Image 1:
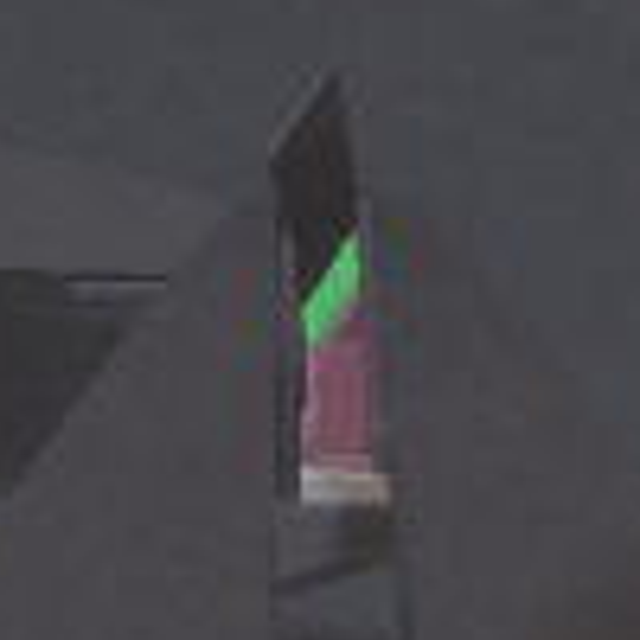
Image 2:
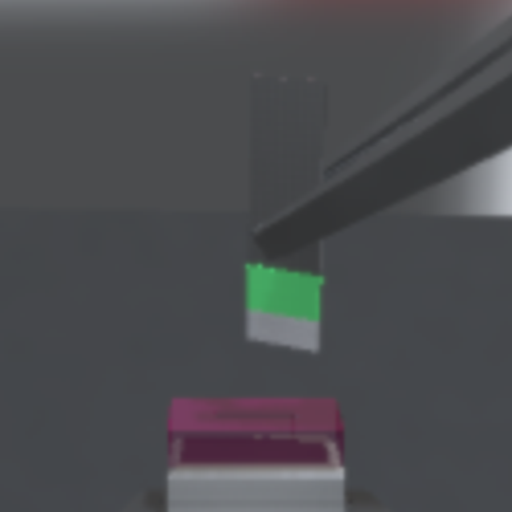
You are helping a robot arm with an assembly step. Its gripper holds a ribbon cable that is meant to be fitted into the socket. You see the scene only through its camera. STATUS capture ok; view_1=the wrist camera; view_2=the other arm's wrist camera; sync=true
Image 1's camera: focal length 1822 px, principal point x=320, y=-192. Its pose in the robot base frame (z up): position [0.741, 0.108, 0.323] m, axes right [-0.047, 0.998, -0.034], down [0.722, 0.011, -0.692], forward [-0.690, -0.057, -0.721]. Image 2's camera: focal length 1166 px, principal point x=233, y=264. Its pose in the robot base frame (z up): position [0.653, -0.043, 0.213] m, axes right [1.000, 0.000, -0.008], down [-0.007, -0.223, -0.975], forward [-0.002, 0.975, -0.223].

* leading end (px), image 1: x=342, y=317
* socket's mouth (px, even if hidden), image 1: x=375, y=338
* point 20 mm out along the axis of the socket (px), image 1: x=381, y=232
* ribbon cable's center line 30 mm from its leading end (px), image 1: x=307, y=138
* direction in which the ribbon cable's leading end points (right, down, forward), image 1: [0.10, 0.68, 0.72]
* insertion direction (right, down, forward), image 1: [0.00, 0.69, 0.73]
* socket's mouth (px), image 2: x=254, y=413
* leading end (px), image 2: x=282, y=344
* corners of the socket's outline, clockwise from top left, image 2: x=215, y=412, x=293, y=412, x=294, y=414, x=215, y=414
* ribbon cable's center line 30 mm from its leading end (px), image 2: x=286, y=113
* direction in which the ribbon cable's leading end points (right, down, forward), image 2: [-0.01, 0.96, 0.29]
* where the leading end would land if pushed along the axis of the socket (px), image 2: x=281, y=421
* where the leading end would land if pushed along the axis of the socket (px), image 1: x=341, y=369
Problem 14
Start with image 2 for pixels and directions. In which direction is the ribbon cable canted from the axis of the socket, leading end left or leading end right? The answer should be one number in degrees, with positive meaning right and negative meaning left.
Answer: -0.5
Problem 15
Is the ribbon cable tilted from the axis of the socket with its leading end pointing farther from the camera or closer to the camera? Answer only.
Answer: farther
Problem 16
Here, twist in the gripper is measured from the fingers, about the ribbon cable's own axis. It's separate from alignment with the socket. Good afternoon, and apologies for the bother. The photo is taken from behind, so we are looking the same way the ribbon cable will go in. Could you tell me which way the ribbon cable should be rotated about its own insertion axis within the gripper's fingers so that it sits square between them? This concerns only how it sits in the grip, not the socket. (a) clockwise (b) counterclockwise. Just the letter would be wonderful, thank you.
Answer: b
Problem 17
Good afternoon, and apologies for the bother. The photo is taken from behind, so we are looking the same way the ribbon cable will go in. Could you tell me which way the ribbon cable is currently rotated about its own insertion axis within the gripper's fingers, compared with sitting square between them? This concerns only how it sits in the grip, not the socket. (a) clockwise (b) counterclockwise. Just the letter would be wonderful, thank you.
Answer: a
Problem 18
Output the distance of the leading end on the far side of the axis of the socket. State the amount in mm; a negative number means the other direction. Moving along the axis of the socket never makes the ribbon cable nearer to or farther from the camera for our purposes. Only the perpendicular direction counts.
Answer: -3.2
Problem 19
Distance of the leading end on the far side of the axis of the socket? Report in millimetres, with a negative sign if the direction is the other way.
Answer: -3.2
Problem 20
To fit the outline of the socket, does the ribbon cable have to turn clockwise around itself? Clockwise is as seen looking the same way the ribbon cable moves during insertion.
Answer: no
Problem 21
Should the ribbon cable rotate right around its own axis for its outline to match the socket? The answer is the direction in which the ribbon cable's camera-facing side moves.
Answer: yes
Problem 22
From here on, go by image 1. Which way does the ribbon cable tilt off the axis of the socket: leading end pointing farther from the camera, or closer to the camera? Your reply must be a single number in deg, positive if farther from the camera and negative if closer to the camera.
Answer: 0.4
